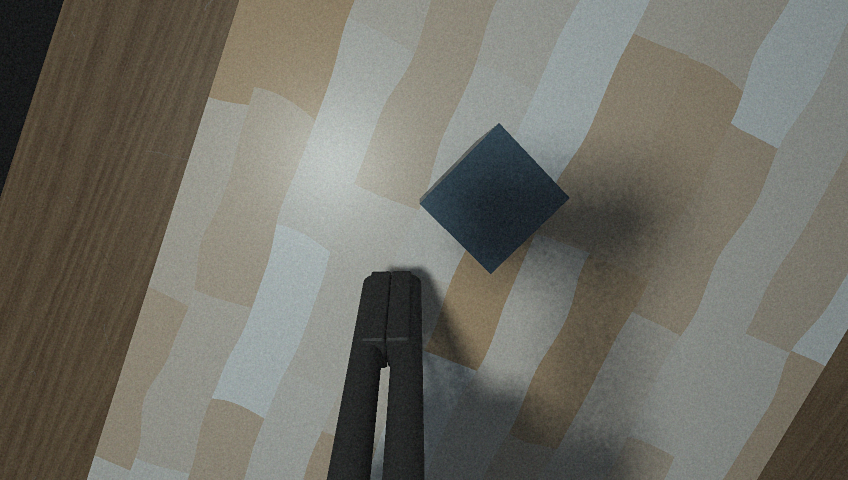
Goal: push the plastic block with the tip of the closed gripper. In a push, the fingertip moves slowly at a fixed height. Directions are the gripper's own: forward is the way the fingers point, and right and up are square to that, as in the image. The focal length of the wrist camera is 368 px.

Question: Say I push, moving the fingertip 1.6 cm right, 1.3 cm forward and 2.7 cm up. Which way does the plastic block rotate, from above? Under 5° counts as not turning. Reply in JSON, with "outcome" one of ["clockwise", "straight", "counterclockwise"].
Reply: {"outcome": "clockwise"}
